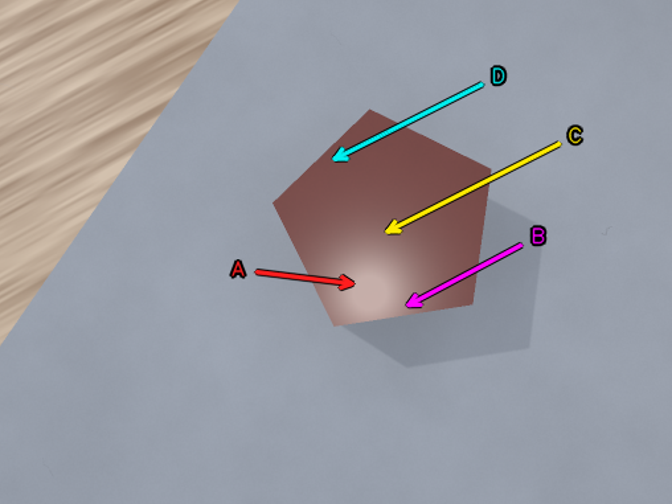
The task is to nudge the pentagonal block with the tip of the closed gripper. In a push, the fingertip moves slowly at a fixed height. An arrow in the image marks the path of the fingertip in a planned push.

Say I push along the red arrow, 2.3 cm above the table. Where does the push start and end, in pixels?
From [257, 272] to [351, 283]

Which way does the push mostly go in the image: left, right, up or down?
right

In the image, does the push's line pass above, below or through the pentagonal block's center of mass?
Below it

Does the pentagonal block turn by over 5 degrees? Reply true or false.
true
